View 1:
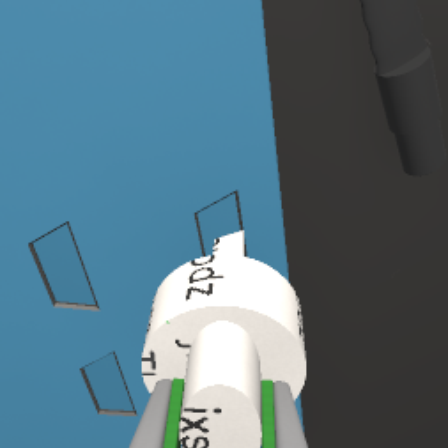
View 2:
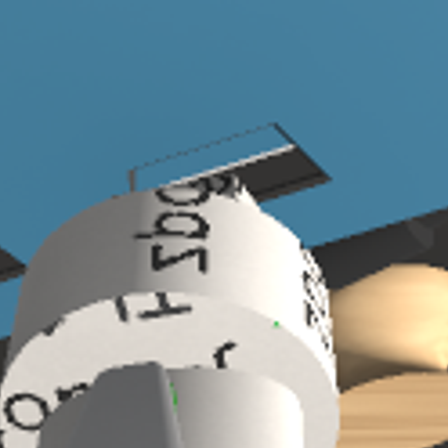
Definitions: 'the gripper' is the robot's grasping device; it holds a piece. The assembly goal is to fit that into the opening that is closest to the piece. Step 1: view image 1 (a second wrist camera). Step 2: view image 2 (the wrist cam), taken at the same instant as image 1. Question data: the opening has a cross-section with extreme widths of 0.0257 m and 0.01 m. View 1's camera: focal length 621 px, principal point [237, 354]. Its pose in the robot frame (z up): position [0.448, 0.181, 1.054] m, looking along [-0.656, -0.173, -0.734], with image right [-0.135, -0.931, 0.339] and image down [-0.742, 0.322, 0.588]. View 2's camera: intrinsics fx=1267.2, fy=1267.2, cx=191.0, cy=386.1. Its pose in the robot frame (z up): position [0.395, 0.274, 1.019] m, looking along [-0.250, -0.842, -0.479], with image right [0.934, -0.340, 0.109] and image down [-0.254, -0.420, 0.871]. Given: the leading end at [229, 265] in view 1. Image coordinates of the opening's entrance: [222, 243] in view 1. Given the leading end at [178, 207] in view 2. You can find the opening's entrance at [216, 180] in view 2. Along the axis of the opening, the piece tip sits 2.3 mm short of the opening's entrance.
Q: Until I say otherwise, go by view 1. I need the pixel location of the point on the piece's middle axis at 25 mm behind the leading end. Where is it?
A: [226, 325]
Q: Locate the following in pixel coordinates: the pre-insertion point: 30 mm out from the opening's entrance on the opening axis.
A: [237, 312]
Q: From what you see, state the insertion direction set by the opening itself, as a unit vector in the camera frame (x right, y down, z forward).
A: [-0.12, -0.64, 0.75]
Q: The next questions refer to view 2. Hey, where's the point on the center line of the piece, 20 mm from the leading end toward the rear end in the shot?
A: [173, 303]
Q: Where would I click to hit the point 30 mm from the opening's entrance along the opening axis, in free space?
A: [227, 354]
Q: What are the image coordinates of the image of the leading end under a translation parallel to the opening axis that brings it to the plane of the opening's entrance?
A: [177, 196]
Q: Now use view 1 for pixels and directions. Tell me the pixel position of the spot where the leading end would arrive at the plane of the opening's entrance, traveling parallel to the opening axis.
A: [228, 260]
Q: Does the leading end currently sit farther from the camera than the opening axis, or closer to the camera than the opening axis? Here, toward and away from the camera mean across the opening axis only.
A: farther
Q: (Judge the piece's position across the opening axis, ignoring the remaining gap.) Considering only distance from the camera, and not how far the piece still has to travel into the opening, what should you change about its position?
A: Move it closer to the camera
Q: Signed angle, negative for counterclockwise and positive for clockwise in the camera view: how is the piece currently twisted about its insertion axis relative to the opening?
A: 8.1°
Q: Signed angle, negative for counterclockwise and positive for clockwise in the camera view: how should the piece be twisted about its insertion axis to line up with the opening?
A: -8.1°
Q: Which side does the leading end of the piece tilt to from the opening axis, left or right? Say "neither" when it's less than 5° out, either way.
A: right
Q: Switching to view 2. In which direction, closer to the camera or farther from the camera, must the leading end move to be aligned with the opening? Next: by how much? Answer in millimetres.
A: 2 mm closer
